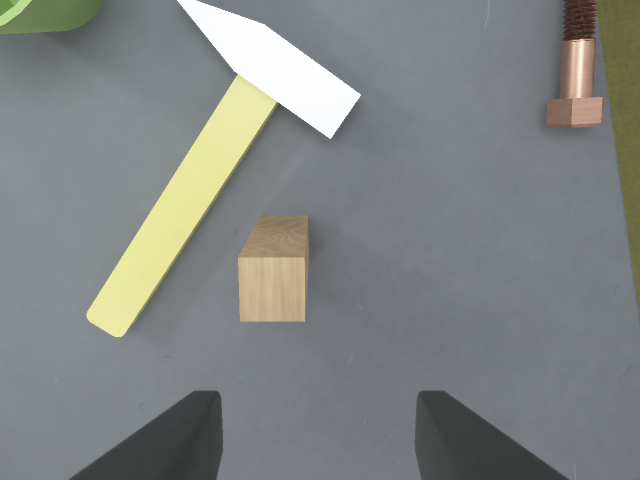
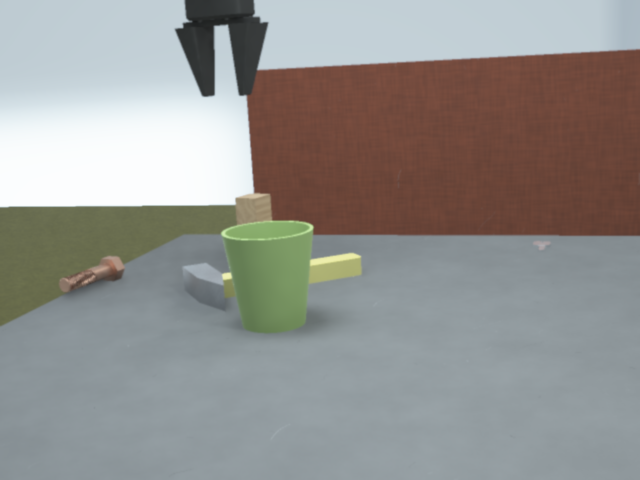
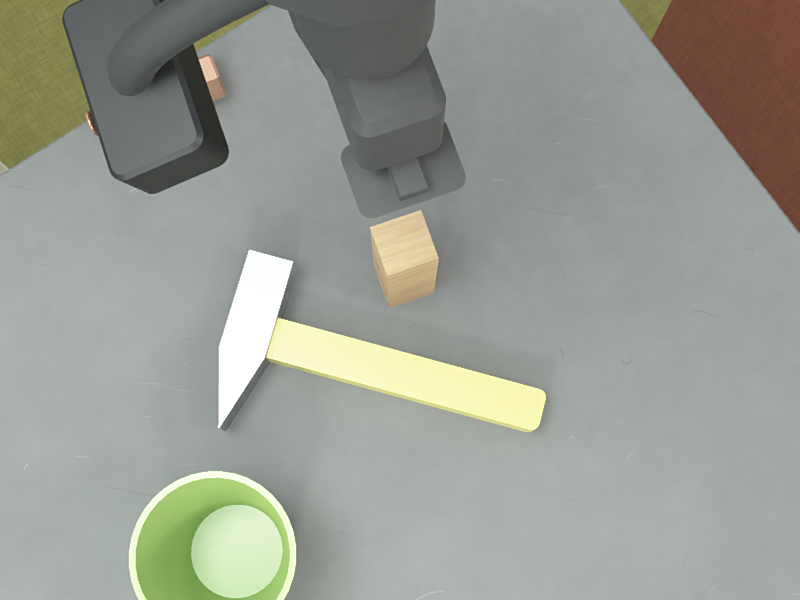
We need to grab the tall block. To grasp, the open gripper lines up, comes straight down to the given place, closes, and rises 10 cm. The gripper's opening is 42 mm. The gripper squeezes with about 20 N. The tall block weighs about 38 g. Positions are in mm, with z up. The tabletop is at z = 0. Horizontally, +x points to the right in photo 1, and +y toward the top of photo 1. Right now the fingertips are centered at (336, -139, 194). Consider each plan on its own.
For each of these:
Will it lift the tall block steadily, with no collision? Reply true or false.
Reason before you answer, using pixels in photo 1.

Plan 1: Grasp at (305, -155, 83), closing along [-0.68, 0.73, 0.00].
Open fingertips: (208, 273) and (279, 342)
Their height above the table: 83 mm
Way in: clear.
The fingers overlap it by 5 mm from their tips.
They meet a corner or a slope.
That's too steep for friction to hold.
Answer: false

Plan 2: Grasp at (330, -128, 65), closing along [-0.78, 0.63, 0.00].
Open fingertips: (265, 207) and (340, 265)
Their height above the table: 65 mm
Way in: clear.
The fingers overlap it by 23 mm from their tips.
They meet a corner or a slope.
That's too steep for friction to hold.
Answer: false
